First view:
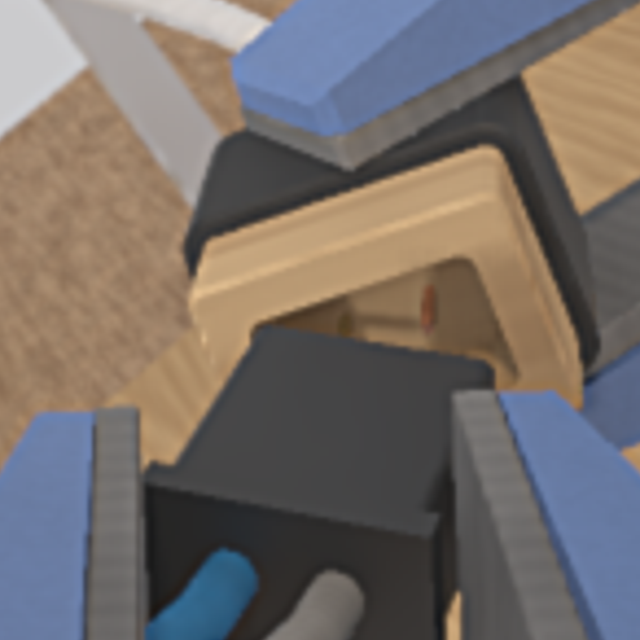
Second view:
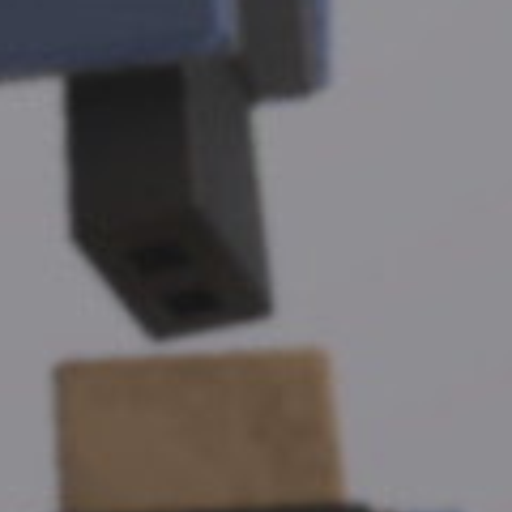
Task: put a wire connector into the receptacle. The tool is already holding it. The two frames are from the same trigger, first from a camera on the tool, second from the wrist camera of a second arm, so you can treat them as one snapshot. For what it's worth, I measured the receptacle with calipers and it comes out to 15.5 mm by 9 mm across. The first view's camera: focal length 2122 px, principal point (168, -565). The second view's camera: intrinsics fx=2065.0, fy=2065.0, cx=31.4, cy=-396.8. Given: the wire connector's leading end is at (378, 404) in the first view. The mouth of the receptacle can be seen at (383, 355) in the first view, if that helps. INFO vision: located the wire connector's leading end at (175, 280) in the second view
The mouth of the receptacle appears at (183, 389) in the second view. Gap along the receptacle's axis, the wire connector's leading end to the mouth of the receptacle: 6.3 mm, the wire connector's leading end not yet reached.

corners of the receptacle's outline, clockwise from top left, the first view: (244, 326), (470, 250), (524, 383), (297, 457)
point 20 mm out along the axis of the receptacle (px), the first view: (366, 530)
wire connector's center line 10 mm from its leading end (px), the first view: (327, 502)
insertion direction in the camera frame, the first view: [0.14, -0.05, 0.99]
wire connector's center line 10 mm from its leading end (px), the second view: (162, 135)
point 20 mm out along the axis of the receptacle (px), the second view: (157, 60)
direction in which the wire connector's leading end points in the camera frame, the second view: [0.03, 0.70, -0.72]
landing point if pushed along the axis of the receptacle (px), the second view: (183, 389)
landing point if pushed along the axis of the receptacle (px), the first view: (382, 355)

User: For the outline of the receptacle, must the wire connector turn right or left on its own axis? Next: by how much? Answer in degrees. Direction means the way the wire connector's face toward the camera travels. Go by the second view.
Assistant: 20.0° right

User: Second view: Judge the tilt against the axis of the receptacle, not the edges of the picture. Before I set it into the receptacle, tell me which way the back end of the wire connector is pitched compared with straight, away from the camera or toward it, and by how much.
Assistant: Away from the camera by 14.7°

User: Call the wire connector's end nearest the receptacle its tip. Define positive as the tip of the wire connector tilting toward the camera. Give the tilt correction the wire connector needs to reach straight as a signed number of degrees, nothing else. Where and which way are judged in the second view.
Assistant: -14.7

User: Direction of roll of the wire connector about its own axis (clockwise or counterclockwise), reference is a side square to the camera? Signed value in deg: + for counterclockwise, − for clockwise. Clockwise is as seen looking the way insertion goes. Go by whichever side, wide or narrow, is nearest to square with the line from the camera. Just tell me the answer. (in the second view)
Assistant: -17.0
